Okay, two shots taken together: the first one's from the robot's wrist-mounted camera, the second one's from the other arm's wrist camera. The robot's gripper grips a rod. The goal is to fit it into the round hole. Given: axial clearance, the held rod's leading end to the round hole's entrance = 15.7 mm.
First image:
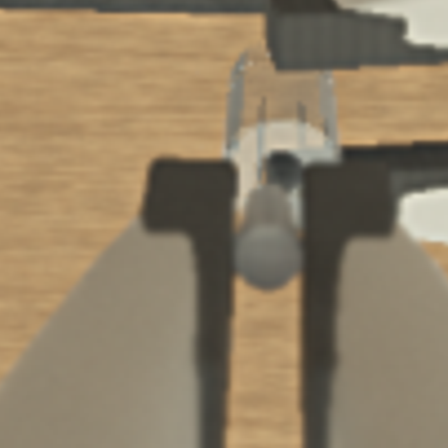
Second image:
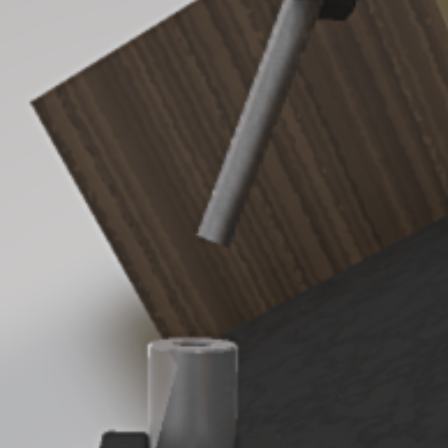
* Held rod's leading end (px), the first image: [268, 208]
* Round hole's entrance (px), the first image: [280, 175]
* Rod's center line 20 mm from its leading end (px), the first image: [268, 225]
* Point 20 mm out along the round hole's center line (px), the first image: [280, 250]
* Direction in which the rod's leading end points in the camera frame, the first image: [-0.02, -0.12, 0.99]
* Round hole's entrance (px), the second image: [193, 343]
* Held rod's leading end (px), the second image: [213, 241]
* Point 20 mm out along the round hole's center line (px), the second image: [194, 212]
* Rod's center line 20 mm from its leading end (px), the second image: [262, 111]
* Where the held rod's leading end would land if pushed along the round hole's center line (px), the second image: [211, 342]
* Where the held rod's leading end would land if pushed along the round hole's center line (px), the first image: [269, 151]
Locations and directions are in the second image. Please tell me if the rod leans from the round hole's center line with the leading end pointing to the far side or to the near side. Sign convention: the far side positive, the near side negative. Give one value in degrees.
0
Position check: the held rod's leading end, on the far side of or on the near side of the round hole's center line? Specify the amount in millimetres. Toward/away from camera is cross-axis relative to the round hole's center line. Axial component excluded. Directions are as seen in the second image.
1 mm to the far side
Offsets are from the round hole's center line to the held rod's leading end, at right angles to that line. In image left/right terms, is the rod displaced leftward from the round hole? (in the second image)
No
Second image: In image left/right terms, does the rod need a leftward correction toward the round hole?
Yes
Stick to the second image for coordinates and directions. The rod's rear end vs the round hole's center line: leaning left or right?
Right
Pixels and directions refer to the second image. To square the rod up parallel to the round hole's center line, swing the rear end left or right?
Left
